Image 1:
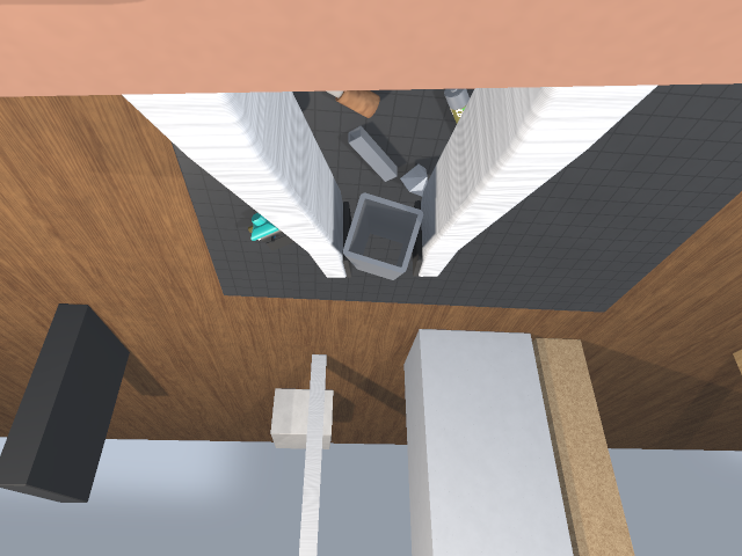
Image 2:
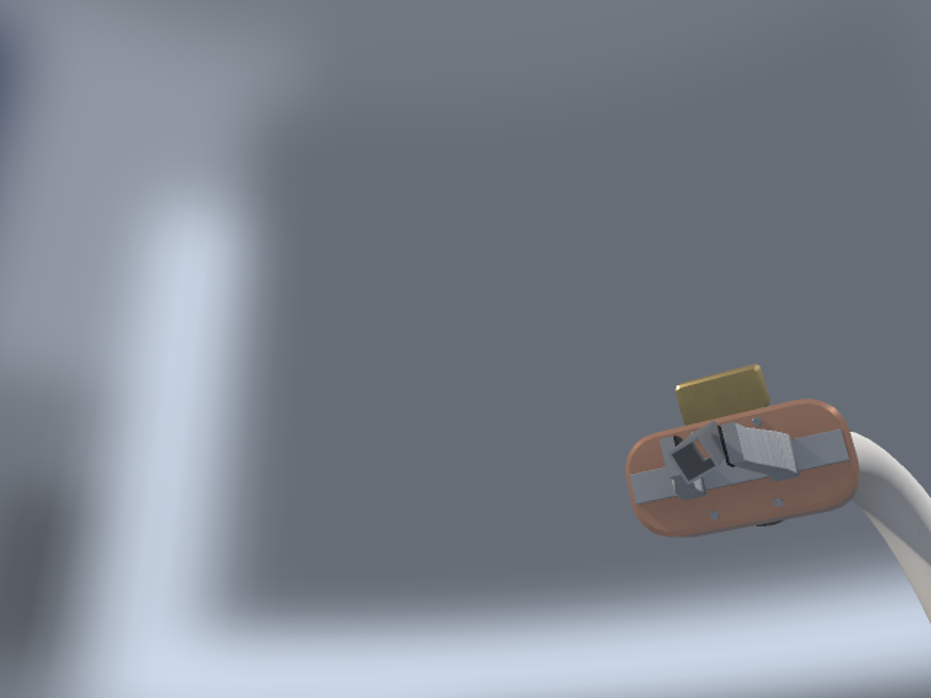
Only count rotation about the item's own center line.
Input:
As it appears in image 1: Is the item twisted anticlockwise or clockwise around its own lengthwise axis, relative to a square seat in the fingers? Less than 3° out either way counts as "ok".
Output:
Clockwise

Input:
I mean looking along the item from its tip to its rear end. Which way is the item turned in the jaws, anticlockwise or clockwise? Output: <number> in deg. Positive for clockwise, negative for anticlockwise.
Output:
-18.0

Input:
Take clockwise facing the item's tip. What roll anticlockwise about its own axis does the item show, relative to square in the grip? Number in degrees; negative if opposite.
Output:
18.0
